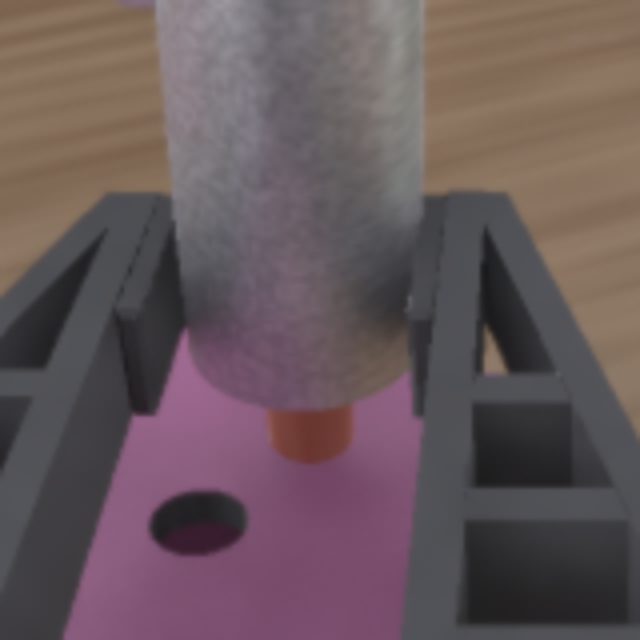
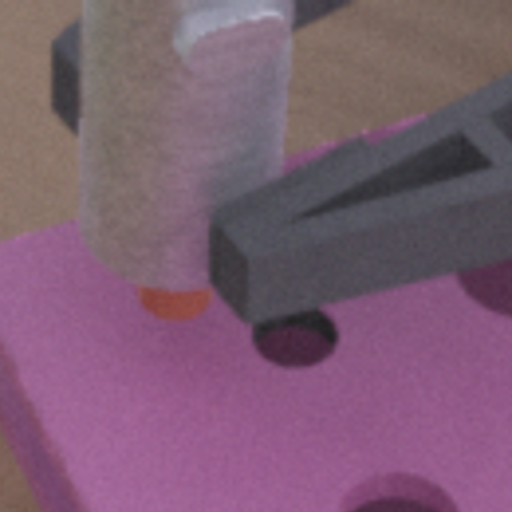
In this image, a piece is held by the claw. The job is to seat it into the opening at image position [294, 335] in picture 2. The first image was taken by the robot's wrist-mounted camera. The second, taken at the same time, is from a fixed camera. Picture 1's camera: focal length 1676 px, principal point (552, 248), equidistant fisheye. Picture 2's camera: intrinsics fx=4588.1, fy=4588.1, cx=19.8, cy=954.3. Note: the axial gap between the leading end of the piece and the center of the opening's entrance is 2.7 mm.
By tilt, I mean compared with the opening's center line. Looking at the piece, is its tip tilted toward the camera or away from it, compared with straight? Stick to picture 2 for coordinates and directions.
toward
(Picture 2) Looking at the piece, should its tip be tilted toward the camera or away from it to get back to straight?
away
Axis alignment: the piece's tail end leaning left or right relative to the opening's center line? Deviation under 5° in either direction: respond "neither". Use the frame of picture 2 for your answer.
neither
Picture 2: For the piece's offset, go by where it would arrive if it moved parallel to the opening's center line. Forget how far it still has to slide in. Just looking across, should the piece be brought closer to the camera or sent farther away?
closer
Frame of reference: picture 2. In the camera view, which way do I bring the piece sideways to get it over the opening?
To the right
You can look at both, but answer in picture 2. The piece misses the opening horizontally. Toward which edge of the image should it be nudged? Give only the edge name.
right
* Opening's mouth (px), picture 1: (198, 522)
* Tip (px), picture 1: (311, 436)
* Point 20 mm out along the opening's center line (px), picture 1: (167, 309)
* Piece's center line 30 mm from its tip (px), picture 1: (292, 105)
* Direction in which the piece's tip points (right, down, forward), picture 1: [-0.04, 0.83, 0.55]
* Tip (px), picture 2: (174, 294)
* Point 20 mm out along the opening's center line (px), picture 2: (304, 185)
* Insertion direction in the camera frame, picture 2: [0.01, 0.54, 0.84]
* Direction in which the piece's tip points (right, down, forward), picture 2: [0.00, 0.58, 0.82]
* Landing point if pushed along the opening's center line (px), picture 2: (174, 314)
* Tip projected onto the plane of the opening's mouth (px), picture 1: (314, 462)
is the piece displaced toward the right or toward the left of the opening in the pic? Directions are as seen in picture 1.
toward the right
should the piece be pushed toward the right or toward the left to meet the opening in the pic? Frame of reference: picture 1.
toward the left
